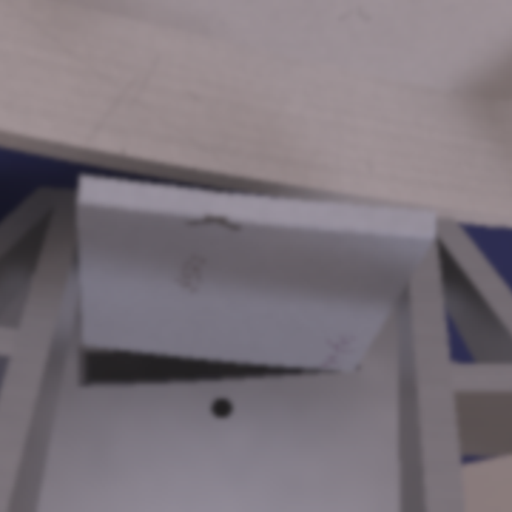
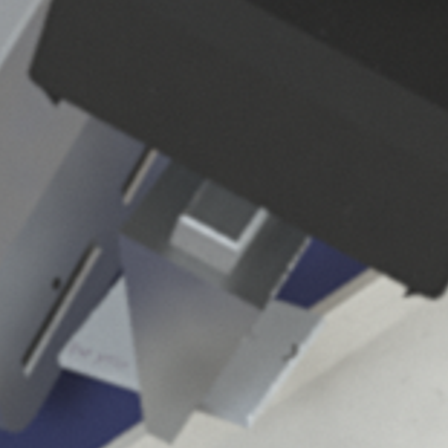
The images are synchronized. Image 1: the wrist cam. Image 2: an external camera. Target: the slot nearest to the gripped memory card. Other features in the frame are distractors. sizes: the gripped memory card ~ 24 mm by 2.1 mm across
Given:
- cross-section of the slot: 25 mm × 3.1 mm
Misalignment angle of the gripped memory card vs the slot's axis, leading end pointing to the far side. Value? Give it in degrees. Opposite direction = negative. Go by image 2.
1
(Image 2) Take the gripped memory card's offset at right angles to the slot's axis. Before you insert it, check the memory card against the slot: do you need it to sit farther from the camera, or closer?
Farther
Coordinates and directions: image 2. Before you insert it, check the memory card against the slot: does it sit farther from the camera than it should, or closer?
Closer
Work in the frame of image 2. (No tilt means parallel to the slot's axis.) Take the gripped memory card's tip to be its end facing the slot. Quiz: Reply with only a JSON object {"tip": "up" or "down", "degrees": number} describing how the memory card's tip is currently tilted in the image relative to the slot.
{"tip": "up", "degrees": 4}
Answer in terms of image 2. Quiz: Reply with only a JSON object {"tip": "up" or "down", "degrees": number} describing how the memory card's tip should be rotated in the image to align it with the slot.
{"tip": "down", "degrees": 4}
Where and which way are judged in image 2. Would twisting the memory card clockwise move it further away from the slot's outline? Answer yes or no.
Yes
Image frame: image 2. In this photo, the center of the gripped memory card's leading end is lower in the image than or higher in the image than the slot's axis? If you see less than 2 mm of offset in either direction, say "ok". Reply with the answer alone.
ok
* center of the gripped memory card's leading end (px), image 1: (219, 350)
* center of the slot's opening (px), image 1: (218, 359)
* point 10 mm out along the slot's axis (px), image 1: (219, 329)
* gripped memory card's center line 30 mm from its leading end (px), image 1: (255, 220)
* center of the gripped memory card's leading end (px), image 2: (99, 309)
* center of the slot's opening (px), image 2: (61, 303)
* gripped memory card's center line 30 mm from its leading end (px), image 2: (276, 367)
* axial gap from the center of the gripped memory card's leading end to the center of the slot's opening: 6.5 mm
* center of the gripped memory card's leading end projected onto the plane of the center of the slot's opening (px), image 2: (60, 299)
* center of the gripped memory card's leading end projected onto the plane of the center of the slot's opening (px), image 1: (219, 368)
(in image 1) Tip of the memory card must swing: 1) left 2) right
2
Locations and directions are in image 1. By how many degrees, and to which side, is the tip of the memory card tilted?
4° to the left
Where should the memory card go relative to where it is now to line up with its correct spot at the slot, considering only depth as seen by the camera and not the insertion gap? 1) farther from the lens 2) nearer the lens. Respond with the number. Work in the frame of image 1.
1
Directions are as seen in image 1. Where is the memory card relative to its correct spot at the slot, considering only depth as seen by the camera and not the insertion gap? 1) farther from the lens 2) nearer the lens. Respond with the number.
2
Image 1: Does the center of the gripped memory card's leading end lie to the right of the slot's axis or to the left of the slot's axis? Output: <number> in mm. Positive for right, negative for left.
0.1
